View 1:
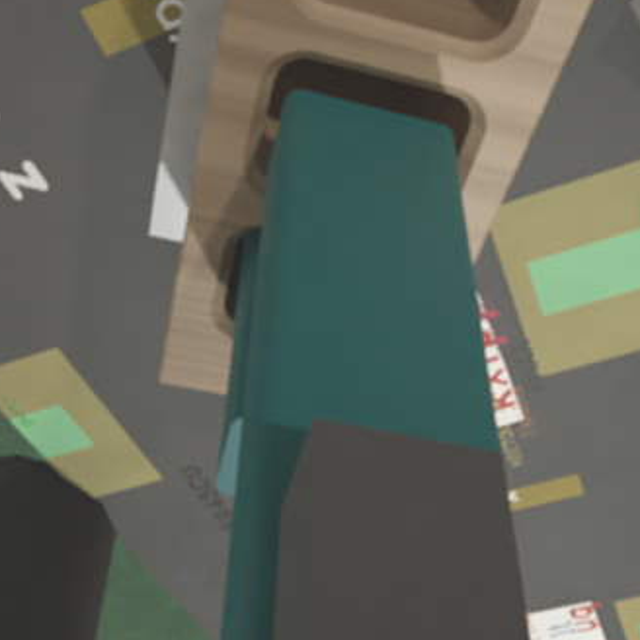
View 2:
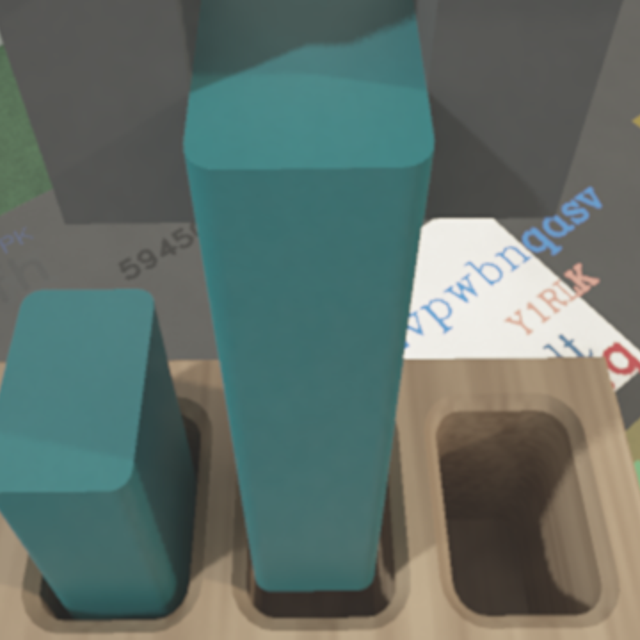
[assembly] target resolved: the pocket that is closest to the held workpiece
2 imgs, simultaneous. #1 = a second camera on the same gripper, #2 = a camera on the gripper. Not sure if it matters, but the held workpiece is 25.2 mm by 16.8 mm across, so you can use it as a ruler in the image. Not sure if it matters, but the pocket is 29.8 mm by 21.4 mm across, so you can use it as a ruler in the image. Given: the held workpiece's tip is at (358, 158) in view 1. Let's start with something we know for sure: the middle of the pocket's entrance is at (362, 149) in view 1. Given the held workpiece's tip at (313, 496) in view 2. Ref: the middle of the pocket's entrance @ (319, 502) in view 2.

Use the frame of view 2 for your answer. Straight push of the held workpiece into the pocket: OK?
Yes. It's lined up and straight, so slide it straight in.
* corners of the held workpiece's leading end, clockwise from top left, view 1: (287, 86), (457, 128), (421, 222), (263, 186)
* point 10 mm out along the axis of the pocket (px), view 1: (363, 185)
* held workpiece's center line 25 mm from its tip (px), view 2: (312, 422)
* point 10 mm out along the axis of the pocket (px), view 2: (320, 475)
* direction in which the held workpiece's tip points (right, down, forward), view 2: [0.01, 0.70, 0.71]
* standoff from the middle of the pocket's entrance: 1 mm
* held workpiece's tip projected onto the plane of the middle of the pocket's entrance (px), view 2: (313, 499)
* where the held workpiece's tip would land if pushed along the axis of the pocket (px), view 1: (358, 154)
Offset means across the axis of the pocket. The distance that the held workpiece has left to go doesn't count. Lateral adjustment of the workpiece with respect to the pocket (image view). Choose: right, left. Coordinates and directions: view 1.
Right
